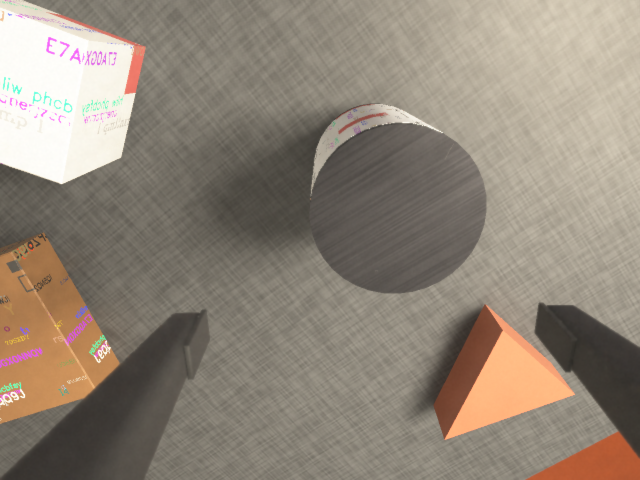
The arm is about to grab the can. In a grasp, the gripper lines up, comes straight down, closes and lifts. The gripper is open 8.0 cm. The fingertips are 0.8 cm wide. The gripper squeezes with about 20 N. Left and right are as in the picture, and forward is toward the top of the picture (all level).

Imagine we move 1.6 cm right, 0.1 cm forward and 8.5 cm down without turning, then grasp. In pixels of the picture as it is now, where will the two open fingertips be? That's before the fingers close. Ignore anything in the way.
[295, 217] and [490, 212]

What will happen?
The fingers miss it, and close on air.

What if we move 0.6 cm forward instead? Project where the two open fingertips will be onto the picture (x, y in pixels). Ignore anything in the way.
[206, 302] and [539, 295]

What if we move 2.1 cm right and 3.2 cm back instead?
[294, 428] and [595, 423]

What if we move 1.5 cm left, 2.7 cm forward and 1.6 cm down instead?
[156, 199] and [468, 191]

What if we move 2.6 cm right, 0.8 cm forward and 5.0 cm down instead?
[318, 230] and [556, 224]
